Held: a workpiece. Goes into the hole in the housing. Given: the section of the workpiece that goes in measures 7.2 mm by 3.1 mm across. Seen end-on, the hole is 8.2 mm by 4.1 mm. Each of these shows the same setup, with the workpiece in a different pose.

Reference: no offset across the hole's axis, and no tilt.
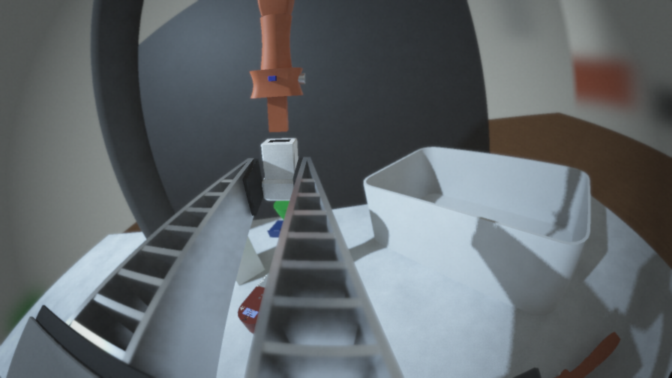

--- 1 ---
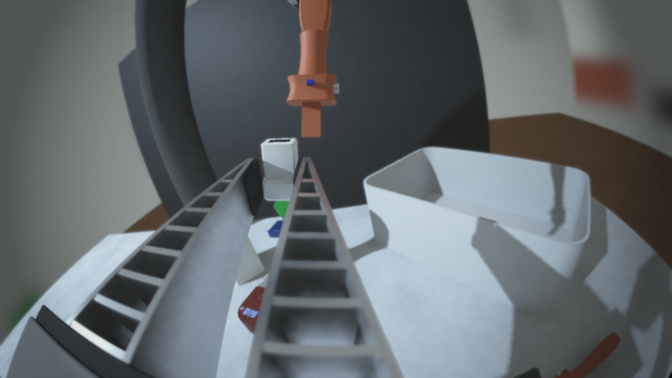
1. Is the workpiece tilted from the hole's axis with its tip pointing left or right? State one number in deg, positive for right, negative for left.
-3.7
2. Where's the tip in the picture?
(311, 136)
